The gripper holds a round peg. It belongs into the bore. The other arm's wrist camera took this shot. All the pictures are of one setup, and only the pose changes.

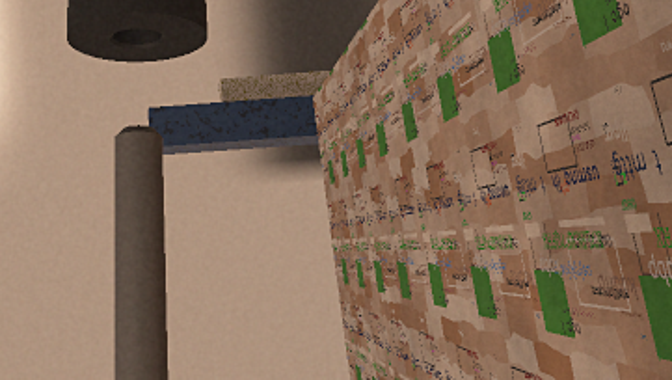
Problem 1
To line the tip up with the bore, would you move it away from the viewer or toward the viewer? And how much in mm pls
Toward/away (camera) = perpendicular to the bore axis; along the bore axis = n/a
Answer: 0.0 mm

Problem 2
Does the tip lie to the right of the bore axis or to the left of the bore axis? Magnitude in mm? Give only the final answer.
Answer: 0.0 mm

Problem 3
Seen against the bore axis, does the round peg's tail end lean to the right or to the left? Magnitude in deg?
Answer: 0.0°

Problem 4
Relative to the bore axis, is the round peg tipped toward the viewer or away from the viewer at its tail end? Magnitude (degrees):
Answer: 0.0°

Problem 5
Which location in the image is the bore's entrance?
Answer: (137, 38)

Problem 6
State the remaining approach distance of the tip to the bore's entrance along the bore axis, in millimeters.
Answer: 10.9 mm

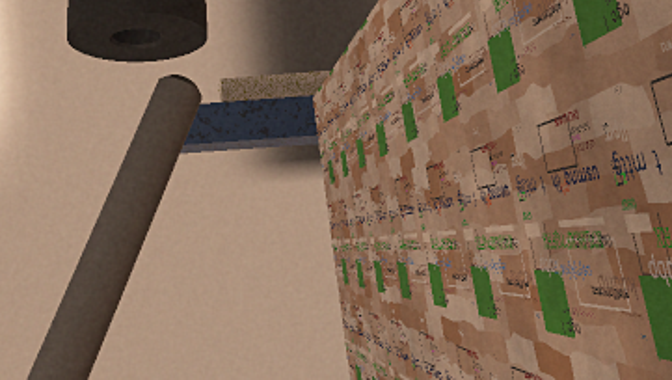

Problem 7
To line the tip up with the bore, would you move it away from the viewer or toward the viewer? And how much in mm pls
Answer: 0.3 mm away

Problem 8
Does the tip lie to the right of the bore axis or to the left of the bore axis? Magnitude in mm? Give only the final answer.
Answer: 5.3 mm right

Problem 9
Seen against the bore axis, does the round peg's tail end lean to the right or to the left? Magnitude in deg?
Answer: 23.2° left

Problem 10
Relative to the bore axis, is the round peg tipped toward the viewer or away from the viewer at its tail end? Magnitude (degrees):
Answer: 6.8° toward

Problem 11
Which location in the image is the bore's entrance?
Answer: (137, 38)

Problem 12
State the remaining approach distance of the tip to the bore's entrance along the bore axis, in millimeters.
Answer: 5.6 mm

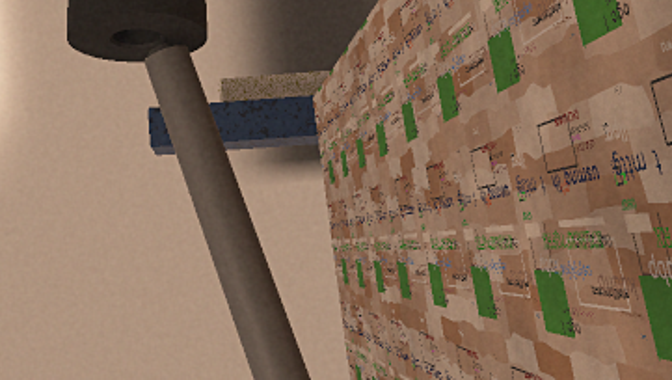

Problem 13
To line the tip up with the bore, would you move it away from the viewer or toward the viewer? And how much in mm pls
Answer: 0.5 mm toward

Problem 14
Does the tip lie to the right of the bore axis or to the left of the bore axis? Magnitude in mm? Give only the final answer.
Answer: 3.1 mm right

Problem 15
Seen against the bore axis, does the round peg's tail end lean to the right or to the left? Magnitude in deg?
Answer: 17.6° right

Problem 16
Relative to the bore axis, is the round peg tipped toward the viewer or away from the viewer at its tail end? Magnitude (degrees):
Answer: 1.4° away

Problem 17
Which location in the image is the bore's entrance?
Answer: (137, 38)

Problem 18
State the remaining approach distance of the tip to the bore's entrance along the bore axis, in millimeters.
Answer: 1.0 mm

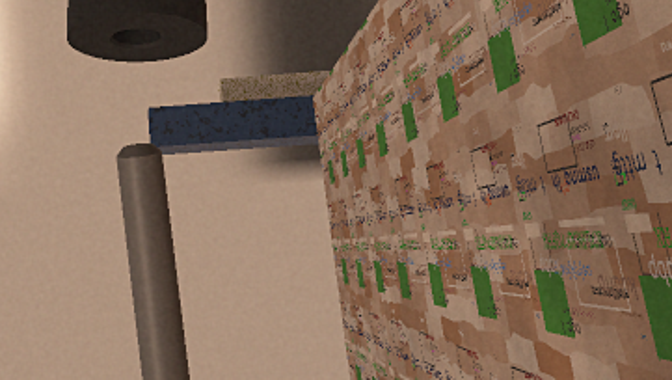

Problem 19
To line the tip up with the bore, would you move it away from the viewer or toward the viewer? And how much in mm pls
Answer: 5.0 mm toward

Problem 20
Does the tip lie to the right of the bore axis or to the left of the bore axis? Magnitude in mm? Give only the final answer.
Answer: 0.0 mm

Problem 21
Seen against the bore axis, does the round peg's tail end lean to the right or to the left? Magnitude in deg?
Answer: 6.3° right

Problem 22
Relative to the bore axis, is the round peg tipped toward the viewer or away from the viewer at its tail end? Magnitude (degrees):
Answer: 21.0° away

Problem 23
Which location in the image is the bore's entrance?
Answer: (137, 38)

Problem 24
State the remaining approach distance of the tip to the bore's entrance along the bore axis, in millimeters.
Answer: 11.5 mm

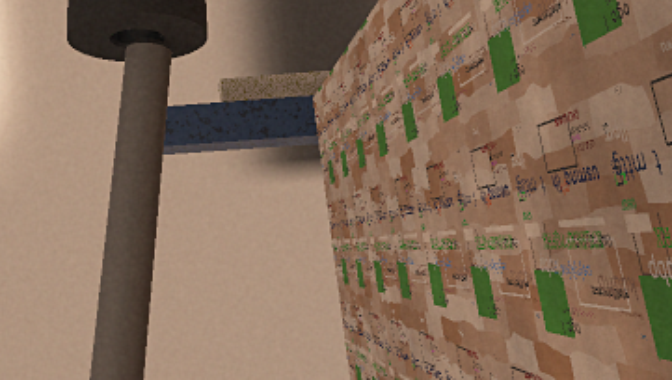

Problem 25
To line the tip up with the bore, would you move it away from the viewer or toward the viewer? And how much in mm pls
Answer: 0.6 mm toward

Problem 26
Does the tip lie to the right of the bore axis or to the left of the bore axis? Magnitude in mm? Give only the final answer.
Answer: 1.5 mm right

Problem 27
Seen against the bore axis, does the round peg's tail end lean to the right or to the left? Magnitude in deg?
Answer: 6.3° left

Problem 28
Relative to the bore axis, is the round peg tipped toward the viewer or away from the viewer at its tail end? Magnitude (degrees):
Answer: 0.4° toward

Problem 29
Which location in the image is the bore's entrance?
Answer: (137, 38)

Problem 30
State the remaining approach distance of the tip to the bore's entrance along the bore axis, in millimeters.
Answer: 0.3 mm

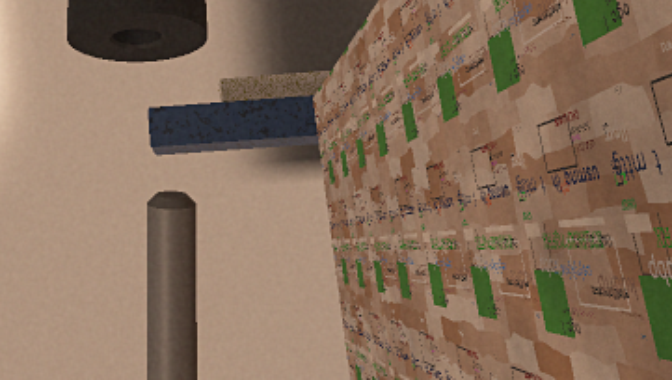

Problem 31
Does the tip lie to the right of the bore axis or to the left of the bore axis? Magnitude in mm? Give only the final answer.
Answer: 3.6 mm right

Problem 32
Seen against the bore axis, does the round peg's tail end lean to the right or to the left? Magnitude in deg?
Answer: 1.0° left

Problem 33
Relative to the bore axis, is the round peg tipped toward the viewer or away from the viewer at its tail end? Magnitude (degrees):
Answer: 23.8° away

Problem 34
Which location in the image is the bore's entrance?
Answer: (137, 38)

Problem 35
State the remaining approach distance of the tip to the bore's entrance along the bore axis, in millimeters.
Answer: 18.2 mm

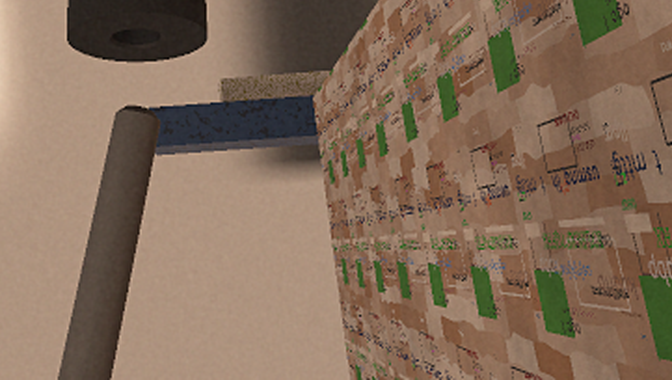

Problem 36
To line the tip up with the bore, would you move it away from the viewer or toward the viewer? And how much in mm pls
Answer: 3.3 mm toward

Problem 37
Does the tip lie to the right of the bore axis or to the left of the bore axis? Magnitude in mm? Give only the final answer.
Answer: 0.2 mm right

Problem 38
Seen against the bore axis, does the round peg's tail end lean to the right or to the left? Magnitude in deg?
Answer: 12.1° left

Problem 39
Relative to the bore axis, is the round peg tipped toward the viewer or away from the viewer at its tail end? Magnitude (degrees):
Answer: 0.0°

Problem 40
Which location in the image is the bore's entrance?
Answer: (137, 38)

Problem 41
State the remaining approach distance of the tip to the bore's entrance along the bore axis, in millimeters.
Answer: 7.8 mm

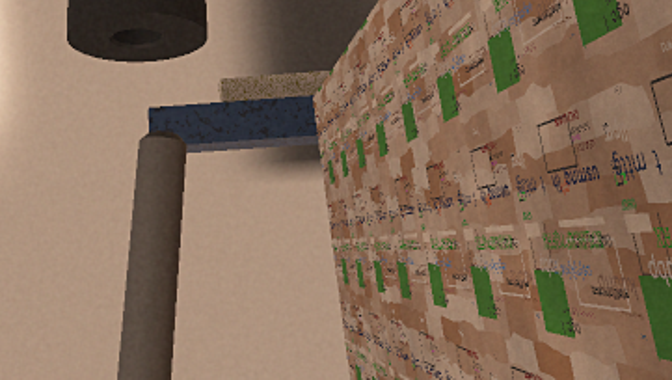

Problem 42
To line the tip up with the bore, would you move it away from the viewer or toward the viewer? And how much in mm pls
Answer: 0.6 mm toward

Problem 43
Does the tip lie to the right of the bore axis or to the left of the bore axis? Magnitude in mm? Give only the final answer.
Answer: 2.9 mm right

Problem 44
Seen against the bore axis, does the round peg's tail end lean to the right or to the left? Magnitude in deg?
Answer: 5.9° left

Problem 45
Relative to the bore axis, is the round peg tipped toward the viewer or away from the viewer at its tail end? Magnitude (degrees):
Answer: 0.4° toward

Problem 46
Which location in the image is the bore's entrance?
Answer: (137, 38)

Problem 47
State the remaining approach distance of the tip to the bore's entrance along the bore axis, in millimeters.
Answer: 11.5 mm
